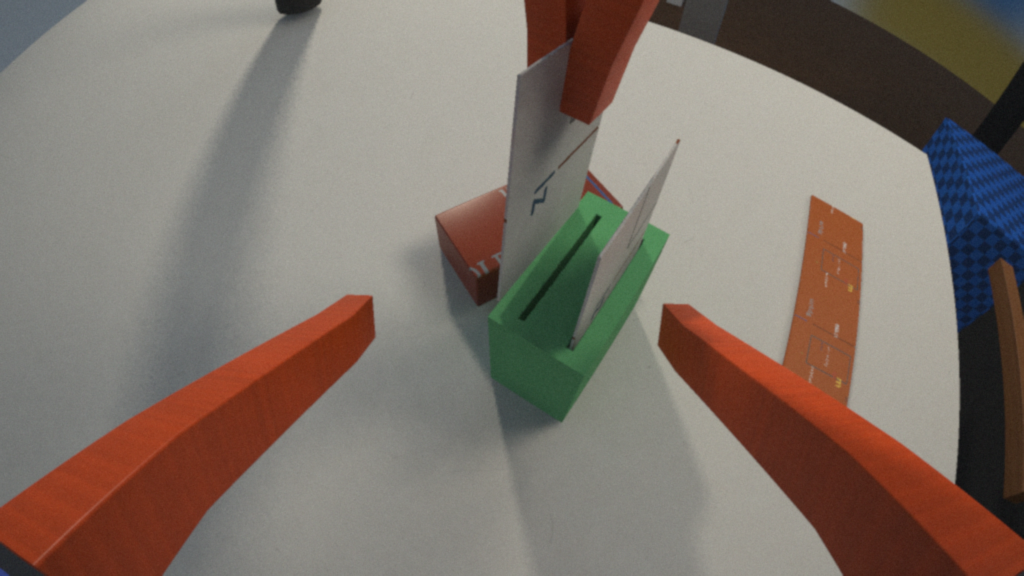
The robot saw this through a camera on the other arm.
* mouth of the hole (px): (563, 263)
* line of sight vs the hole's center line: 35°
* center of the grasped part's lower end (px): (541, 249)
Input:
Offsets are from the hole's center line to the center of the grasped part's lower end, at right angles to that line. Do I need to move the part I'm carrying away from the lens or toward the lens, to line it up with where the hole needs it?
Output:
I need to move it toward the lens.
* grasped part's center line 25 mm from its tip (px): (550, 203)
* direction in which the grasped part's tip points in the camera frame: [-0.07, 0.53, 0.84]
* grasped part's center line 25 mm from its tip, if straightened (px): (546, 204)
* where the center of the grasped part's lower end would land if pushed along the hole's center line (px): (540, 251)
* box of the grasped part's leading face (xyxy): [499, 208, 576, 298]
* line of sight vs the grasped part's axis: 38°
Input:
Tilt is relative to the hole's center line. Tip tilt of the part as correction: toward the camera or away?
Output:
As correction, the tip should be tilted 2° away from the camera.
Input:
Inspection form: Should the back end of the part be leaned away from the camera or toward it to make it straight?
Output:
The back end should be leaned 2° toward the camera.
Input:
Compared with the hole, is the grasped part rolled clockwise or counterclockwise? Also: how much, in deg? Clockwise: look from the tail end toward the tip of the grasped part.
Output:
0°
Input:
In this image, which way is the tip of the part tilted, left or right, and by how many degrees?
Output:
Left, 2 degrees
